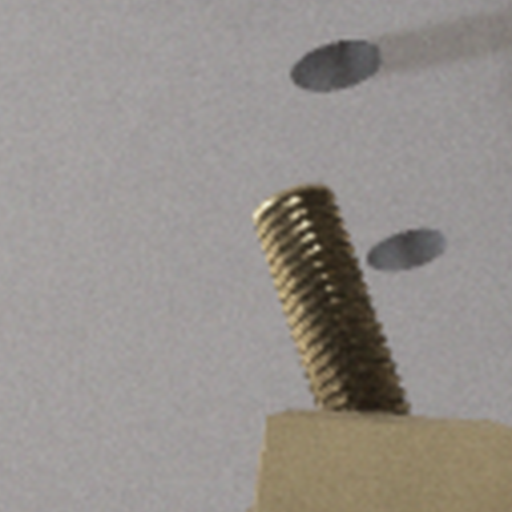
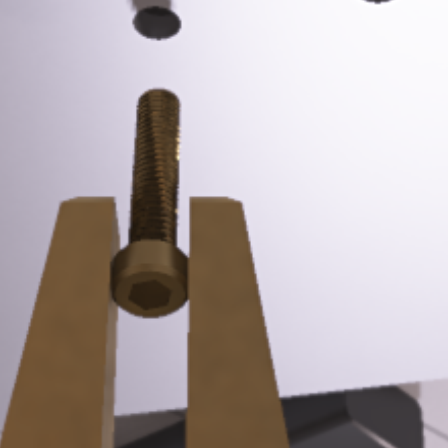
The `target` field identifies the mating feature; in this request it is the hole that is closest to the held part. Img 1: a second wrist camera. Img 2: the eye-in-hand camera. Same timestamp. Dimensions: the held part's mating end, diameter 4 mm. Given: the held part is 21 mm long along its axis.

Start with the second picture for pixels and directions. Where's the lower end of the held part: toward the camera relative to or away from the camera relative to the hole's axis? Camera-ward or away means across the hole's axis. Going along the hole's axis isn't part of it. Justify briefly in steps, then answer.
The second picture: leading end at [158, 103], hole at [157, 23]
The first picture: leading end at [292, 203], hole at [337, 66]
Let g be the gap along the axis, d the offset away from the second picture's camera, and s the offset to the right in the second picture
s ≈ 0.9 mm
In the second picture it looks 7.0 mm out along the axis: 0.74 g + 0.67 d = 7.0
In the first picture it looks -3.5 mm across the axis (right is positive): -0.95 d - 0.31 s = -3.5
Solving: g = 6.4 mm, d = 3.4 mm
So: Away
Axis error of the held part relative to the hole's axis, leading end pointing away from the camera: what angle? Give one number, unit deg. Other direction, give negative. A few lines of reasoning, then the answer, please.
If it were straight, the held part would be seen about 50° from end-on
It's seen about 44° from end-on
Its back end leans 50 - 44 = 6° toward the camera, so its leading end points away from the camera
So: 6
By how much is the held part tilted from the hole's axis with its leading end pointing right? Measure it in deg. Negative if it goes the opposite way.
-2
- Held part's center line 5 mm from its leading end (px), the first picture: [326, 302]
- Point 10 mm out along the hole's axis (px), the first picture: [384, 257]
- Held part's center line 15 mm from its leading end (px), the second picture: [152, 235]
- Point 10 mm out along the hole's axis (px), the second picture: [148, 110]
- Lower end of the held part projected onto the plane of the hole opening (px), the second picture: [164, 49]
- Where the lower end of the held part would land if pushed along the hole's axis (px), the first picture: [264, 83]
